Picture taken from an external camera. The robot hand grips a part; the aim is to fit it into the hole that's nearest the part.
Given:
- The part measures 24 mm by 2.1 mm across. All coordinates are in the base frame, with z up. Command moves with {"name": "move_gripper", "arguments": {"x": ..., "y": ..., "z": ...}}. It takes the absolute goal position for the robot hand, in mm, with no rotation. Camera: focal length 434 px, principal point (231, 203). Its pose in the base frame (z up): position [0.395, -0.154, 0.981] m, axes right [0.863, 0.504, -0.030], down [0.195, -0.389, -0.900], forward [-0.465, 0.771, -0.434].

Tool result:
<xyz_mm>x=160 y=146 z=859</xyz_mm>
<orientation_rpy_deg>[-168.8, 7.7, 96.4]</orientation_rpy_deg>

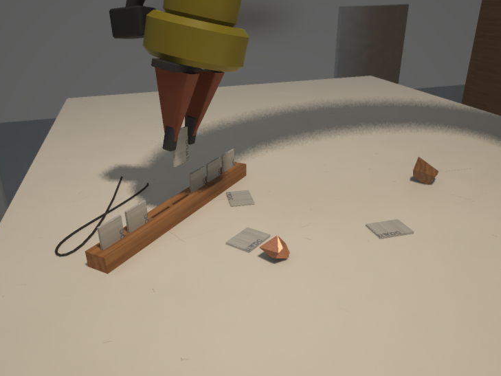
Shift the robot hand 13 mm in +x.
{"name": "move_gripper", "arguments": {"x": 173, "y": 146, "z": 859}}
